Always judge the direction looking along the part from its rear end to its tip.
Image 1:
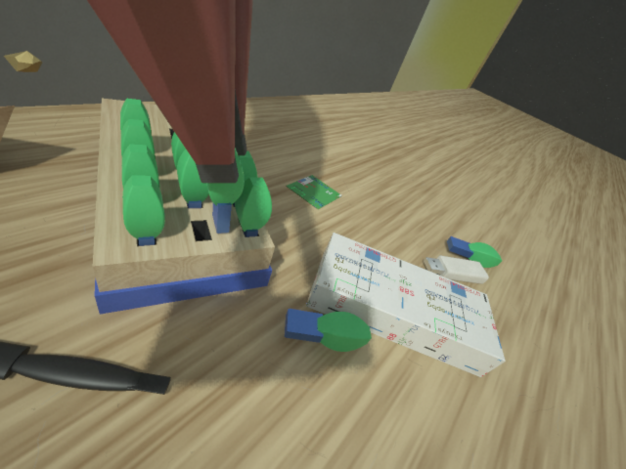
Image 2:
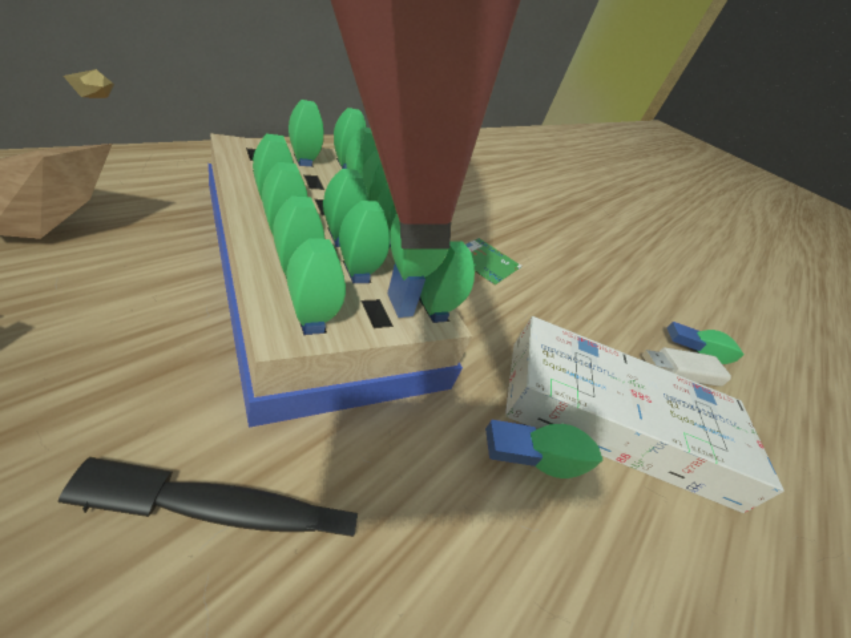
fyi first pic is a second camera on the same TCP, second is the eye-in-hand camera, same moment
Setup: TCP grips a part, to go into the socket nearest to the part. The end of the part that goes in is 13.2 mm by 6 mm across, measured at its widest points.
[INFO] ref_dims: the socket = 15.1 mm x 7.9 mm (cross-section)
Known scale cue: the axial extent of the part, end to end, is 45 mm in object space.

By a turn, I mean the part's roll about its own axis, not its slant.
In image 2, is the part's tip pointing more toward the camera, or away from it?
away

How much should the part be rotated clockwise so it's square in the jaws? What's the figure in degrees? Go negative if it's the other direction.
22

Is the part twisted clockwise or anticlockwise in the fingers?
anticlockwise
